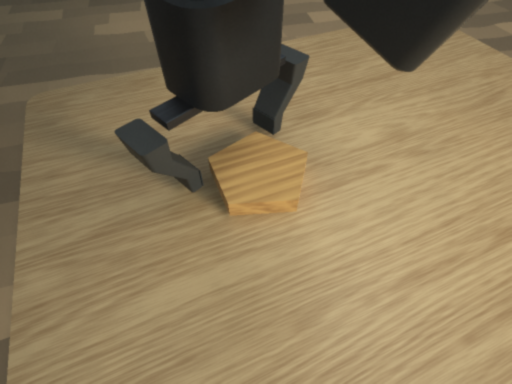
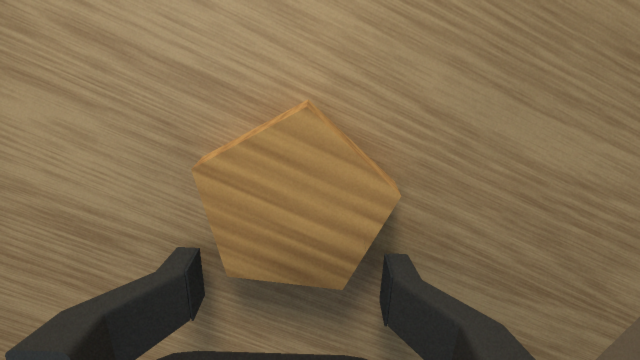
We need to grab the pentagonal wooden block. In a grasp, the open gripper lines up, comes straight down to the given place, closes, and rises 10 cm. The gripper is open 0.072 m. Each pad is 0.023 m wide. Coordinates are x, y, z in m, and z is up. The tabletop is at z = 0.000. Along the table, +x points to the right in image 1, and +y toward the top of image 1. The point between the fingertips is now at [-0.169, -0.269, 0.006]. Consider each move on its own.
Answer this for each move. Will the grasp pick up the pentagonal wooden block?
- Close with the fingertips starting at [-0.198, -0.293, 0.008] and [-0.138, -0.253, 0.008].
Yes.
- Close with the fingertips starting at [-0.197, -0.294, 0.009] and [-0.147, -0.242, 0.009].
Yes.
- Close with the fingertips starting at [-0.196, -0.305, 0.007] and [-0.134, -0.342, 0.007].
No.
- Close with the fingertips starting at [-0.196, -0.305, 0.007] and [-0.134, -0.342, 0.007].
No.
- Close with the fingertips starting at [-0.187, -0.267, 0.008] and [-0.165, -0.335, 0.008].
Yes.
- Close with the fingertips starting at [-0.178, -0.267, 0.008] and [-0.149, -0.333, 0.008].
Yes.
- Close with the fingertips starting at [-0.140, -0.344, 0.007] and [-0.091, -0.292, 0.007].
No.
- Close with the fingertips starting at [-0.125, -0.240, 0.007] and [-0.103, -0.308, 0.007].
No.
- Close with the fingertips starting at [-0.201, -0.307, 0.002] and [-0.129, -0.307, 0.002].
No.
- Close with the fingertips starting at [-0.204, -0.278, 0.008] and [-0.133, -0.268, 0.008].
No.
